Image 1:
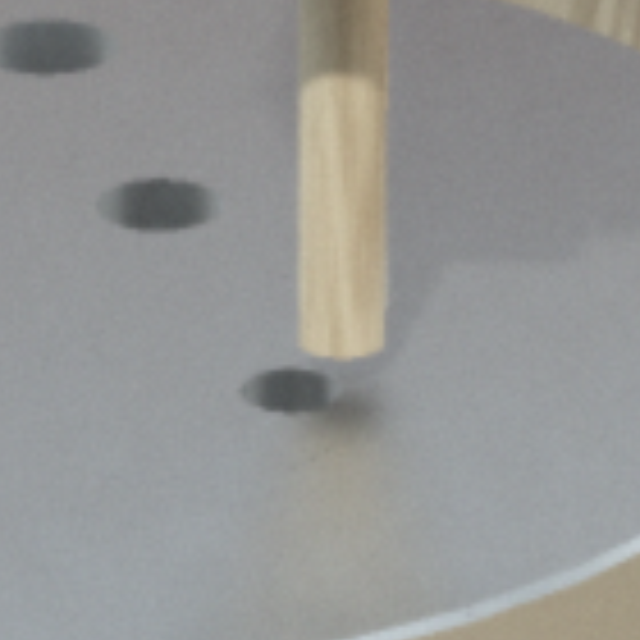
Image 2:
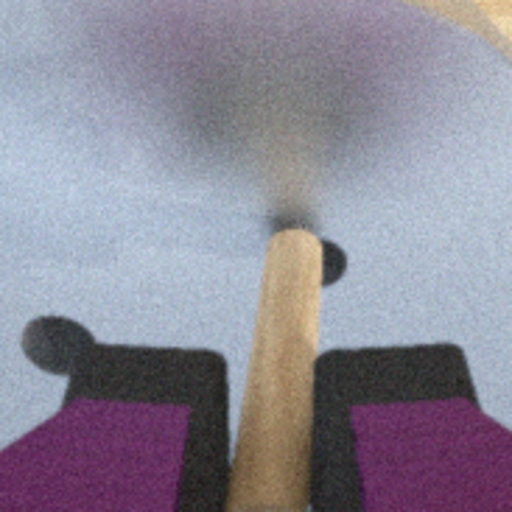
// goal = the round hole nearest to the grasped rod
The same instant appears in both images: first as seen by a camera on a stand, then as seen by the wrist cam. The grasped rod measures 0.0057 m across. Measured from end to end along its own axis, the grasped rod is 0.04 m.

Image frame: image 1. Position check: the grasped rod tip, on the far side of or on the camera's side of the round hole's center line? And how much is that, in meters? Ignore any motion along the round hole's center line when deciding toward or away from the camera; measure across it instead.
far side, 0.002 m
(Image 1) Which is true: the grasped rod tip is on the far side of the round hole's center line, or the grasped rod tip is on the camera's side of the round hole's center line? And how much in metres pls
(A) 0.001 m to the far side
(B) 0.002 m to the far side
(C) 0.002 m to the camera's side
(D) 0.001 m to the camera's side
B
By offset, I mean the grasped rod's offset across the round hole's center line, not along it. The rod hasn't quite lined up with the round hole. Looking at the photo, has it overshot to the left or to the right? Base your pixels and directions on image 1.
It has overshot to the right.
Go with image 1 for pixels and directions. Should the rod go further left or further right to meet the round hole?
left
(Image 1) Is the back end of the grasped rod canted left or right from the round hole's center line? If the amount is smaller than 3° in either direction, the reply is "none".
none
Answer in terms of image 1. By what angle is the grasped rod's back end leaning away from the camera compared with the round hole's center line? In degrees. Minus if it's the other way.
4
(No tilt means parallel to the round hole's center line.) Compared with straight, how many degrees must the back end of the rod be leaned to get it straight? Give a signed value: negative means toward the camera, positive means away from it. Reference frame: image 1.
-4°
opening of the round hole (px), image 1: [290, 390]
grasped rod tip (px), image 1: [341, 341]
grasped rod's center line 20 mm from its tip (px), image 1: [343, 52]
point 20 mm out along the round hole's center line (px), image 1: [290, 109]
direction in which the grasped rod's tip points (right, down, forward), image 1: [-0.01, 0.92, 0.38]
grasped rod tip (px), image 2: [294, 251]
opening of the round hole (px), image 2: [316, 263]
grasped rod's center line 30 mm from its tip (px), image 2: [275, 437]
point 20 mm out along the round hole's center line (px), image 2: [325, 372]
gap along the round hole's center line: 0.003 m
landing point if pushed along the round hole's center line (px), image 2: [293, 240]
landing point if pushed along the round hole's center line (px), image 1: [341, 376]
